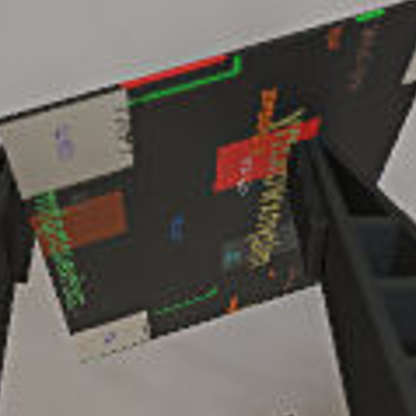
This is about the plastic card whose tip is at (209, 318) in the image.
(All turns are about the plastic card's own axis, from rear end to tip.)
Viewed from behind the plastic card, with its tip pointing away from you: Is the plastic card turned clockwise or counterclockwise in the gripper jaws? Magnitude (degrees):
counterclockwise, 18°
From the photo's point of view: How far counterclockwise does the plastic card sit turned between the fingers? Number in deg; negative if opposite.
18
